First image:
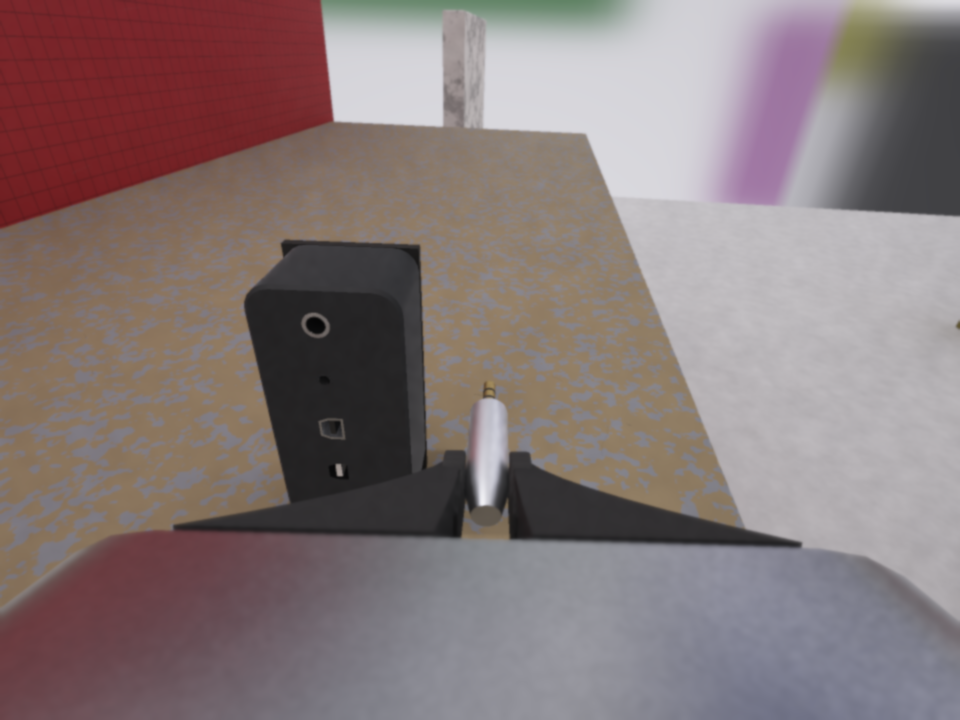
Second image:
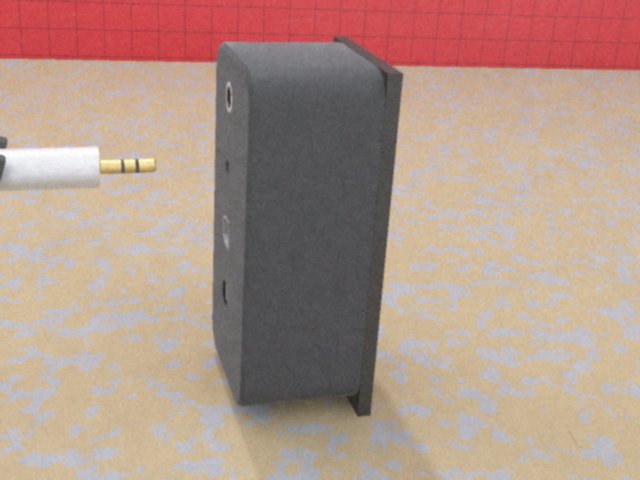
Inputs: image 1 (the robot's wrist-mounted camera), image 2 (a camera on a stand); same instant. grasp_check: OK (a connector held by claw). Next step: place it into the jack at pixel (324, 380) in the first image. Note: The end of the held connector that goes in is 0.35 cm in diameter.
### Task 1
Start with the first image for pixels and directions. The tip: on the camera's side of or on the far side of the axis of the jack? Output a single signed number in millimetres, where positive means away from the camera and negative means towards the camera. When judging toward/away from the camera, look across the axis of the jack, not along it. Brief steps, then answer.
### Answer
The first image: tip at (489,384), jack at (324,380)
The second image: tip at (155,165), jack at (227,166)
Let g be the gap along the axis, d the offset away from the first image's camera, and s the offset to the right in the first image
s ≈ 51.8 mm
In the first image it looks -19.5 mm out along the axis: 0.62 g + 0.77 d - 0.17 s = -19.5
In the second image it looks 17.8 mm out along the axis: 0.98 g + 0.11 d - 0.15 s = 17.8
Solving: g = 30.4 mm, d = -38.4 mm
Answer: -38.4
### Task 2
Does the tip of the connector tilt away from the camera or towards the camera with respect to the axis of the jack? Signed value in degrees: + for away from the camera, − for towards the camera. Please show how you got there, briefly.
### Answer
Tip at (489,384)
30 mm back along its center line: (487,453)
If it were straight, that would be at (487,453)
The difference has a component of 0.0 px away from the camera
At about 3.19 px/mm, that's 0.0 / 3.19 = 0.0 mm
Its rear end leans asin(0.0 / 30) = 0° that way
Answer: 0
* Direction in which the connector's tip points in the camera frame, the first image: [0.03, -0.52, 0.85]
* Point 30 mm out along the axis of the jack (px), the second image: (133,169)
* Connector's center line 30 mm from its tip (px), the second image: (30,169)
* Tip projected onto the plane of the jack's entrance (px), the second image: (273,161)
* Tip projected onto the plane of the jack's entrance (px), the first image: (490,335)
